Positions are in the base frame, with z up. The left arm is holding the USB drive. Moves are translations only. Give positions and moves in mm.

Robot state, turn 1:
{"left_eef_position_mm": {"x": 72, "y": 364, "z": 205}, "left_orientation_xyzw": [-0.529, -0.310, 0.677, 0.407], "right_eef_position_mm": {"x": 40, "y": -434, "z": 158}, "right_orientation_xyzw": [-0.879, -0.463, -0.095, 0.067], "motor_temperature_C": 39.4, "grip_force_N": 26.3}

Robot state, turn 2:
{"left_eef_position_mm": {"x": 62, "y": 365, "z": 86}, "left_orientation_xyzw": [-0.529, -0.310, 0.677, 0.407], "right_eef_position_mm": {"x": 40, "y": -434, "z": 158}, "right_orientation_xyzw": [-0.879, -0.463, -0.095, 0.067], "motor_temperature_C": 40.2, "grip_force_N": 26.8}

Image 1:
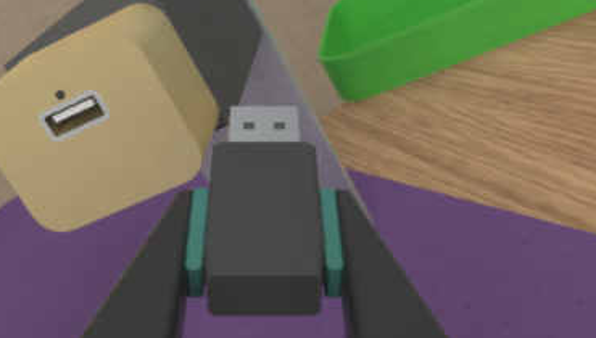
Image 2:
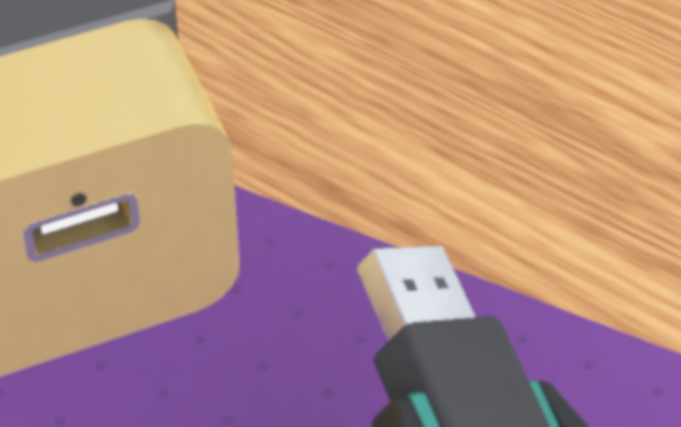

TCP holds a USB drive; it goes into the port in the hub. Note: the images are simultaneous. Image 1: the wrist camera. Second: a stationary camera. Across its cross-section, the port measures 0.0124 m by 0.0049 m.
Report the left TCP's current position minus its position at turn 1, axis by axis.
{"x": -10, "y": 1, "z": -119}
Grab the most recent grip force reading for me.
26.8 N
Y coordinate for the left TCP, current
365 mm
